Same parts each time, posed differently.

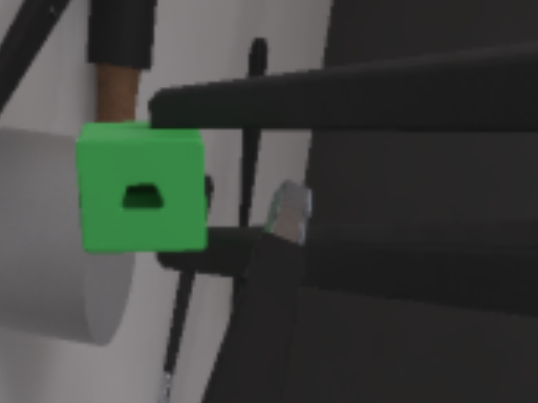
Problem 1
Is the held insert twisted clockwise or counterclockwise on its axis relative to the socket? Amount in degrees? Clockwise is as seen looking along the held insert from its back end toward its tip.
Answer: Clockwise, 20°

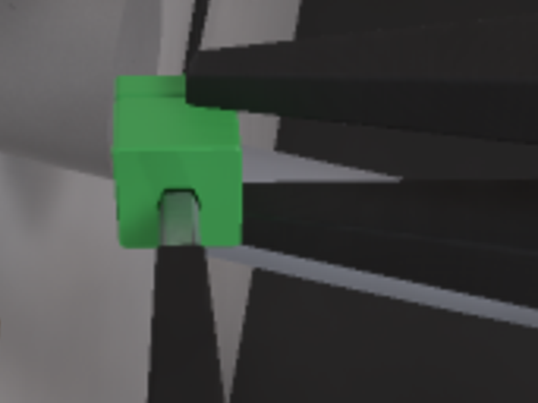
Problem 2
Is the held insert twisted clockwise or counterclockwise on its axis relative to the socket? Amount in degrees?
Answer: 0°

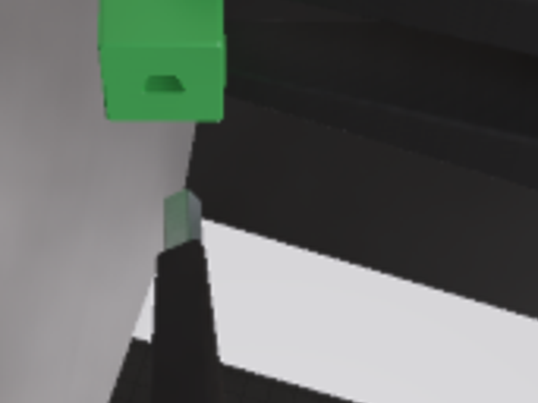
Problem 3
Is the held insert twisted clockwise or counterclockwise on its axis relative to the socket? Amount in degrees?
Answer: Counterclockwise, 23°
